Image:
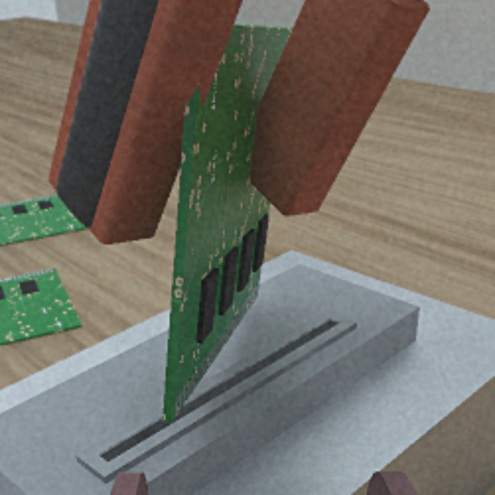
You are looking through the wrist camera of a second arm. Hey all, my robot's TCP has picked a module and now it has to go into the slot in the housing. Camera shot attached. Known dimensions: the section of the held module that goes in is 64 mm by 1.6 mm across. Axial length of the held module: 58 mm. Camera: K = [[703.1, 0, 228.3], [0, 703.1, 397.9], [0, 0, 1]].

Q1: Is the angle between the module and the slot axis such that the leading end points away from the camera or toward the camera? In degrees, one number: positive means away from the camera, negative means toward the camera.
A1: -6
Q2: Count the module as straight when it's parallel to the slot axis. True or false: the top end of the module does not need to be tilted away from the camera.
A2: True
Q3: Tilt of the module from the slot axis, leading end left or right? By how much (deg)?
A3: left, 9 deg
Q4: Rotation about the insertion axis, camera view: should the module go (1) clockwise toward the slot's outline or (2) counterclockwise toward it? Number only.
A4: 1
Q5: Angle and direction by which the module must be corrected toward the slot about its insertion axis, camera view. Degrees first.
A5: 31° clockwise
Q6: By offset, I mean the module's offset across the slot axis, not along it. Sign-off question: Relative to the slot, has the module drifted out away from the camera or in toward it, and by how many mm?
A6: Out away from the camera, 2.6 mm
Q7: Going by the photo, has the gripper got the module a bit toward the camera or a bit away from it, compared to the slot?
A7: A bit away from the camera, 2.6 mm.
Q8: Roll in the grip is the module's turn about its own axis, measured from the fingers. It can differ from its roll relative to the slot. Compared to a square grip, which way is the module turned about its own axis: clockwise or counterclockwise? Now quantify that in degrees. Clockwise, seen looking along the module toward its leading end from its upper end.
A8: counterclockwise, 31 deg
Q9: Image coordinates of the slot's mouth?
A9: (233, 380)
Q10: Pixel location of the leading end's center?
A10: (219, 347)
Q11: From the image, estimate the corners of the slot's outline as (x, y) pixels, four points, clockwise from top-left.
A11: (100, 453), (328, 319), (338, 323), (109, 460)
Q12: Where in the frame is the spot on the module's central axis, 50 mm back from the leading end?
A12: (249, 76)
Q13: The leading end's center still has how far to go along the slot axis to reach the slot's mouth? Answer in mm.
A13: 6.5 mm
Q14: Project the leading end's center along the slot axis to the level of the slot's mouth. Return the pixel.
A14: (220, 374)
